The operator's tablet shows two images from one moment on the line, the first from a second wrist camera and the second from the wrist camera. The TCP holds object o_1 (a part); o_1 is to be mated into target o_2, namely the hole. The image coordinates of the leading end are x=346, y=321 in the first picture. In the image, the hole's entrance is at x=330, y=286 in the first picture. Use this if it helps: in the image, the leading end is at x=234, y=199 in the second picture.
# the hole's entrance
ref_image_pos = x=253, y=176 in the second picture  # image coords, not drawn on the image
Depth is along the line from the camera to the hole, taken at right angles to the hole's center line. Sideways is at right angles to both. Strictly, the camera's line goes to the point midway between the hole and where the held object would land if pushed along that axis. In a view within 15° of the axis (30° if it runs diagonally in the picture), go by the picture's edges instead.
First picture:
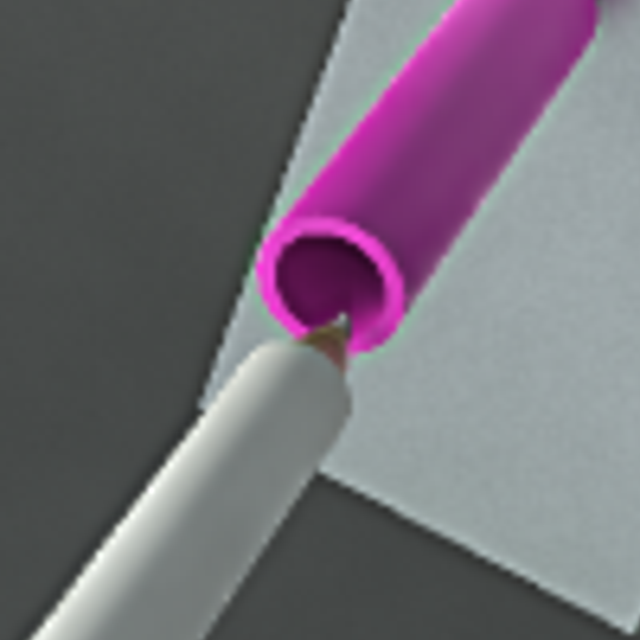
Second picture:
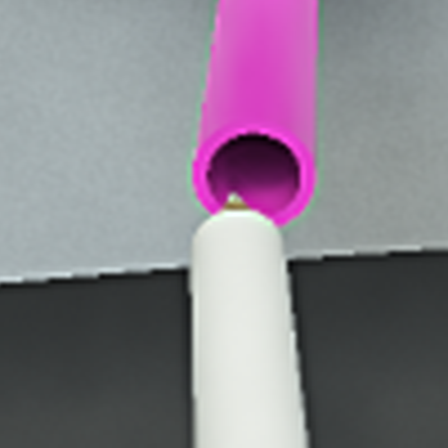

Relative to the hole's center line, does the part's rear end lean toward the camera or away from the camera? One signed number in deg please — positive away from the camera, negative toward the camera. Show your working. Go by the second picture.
Leading end at x=234, y=199
30 mm back along its center line: x=245, y=371
If it were straight, that would be at x=217, y=369
The difference has a component of 0.1 px away from the camera
At about 12.02 px/mm, that's 0.1 / 12.02 = 0.0 mm
Its rear end leans asin(0.0 / 30) = 0° that way
Answer: 0
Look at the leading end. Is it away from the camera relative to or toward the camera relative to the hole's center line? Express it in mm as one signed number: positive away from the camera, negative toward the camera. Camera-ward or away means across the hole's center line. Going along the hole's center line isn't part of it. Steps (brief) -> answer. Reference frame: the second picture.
The second picture: leading end at x=234, y=199, hole at x=253, y=176
The first picture: leading end at x=346, y=321, hole at x=330, y=286
Let g be the gap along the axis, d the offset away from the second picture's camera, and s the offset to the right in the second picture
s ≈ -1.5 mm
In the second picture it looks 2.1 mm out along the axis: 0.4 g + 0.92 d + 0.01 s = 2.1
In the first picture it looks 1.3 mm out along the axis: 0.6 g - 0.02 d - 0.8 s = 1.3
Solving: g = 0.2 mm, d = 2.2 mm
Answer: 2.2
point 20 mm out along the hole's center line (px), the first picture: x=213, y=444
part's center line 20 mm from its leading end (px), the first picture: x=242, y=468
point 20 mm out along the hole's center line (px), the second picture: x=245, y=280
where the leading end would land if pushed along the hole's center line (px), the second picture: x=234, y=198
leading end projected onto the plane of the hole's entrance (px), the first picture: x=347, y=320
